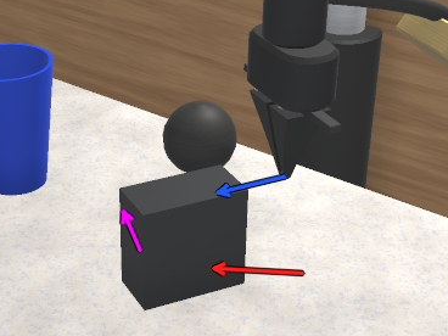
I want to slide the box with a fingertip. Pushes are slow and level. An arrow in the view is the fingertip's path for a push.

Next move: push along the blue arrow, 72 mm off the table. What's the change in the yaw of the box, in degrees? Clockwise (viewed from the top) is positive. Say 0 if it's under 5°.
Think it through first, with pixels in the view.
The push goes from (284, 176) to (218, 192).
In the view, it goes mostly left.
The center of mass is at (183, 236). Projected to the push's height, it's at (183, 201).
The push's line passes through the center of mass.
Pushing left, through the center of mass, slides it with almost no turn.
Answer: 0
